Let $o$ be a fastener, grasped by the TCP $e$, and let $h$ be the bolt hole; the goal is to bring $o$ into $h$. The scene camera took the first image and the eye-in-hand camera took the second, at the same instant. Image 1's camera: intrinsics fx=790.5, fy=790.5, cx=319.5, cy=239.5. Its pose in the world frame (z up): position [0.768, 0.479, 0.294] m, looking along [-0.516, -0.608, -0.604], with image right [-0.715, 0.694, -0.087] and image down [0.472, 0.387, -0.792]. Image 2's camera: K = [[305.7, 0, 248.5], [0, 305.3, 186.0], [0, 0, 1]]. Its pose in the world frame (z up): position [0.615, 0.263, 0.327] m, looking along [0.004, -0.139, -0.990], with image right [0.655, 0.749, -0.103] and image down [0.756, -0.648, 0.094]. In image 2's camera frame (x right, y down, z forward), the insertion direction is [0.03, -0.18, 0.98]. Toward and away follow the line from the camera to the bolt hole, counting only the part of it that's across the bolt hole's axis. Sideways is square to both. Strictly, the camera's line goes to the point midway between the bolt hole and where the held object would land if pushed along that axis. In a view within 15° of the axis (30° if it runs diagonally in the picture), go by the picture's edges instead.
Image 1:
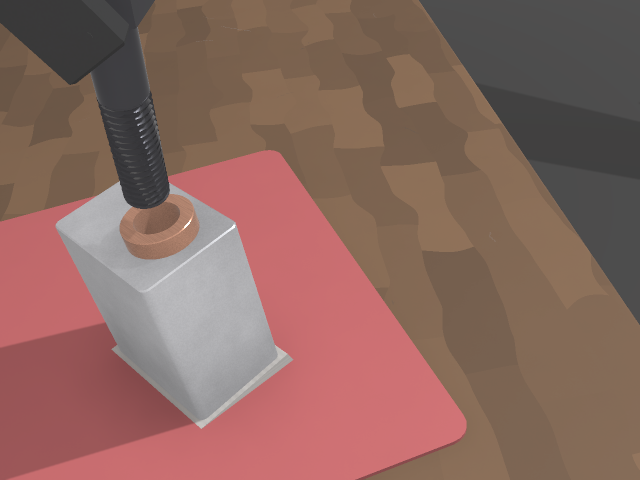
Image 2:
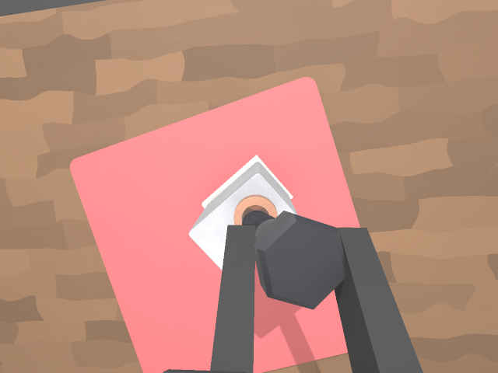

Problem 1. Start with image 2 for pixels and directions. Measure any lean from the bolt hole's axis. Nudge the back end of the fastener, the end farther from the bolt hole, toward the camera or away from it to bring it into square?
Away from it

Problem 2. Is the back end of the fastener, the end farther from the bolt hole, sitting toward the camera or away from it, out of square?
Toward the camera

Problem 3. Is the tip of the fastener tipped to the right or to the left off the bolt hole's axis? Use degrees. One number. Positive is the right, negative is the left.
-9.6

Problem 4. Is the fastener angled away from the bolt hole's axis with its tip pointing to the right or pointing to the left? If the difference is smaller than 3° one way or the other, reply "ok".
Left
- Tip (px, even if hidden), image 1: [147, 192]
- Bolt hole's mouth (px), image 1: [156, 217]
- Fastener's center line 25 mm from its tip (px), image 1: [137, 150]
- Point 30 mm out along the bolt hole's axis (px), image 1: [133, 162]
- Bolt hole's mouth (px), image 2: [255, 218]
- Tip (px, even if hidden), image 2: [255, 223]
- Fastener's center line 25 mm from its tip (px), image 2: [262, 229]
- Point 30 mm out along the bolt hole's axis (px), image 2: [255, 231]
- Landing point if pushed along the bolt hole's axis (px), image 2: [255, 218]
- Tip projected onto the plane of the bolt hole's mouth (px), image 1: [157, 217]
